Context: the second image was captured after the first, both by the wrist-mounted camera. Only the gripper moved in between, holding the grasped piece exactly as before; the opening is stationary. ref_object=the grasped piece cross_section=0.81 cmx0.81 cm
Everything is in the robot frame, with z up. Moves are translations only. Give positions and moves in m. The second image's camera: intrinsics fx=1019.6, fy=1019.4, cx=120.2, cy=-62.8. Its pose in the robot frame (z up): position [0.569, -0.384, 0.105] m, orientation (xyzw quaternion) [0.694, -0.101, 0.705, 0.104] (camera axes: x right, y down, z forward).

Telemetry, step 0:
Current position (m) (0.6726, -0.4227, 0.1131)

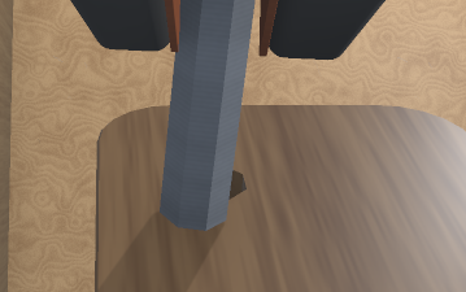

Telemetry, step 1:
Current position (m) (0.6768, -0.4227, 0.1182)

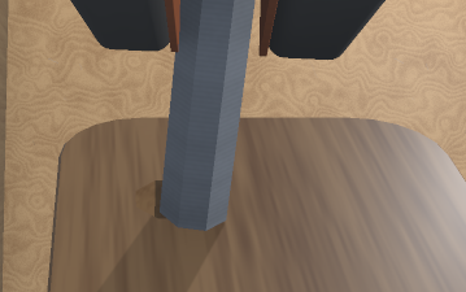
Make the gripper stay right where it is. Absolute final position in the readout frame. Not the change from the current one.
(0.6768, -0.4227, 0.1182)
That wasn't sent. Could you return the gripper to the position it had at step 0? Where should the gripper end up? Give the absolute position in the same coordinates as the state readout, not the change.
(0.6726, -0.4227, 0.1131)
